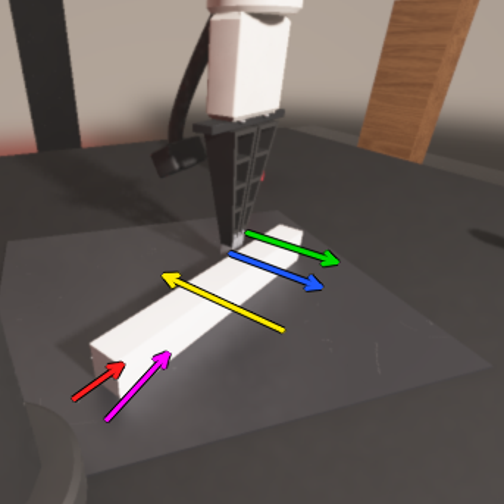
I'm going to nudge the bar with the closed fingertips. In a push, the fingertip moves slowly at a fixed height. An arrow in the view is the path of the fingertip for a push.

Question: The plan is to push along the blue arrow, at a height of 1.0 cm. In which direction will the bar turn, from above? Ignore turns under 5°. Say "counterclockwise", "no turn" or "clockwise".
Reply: clockwise
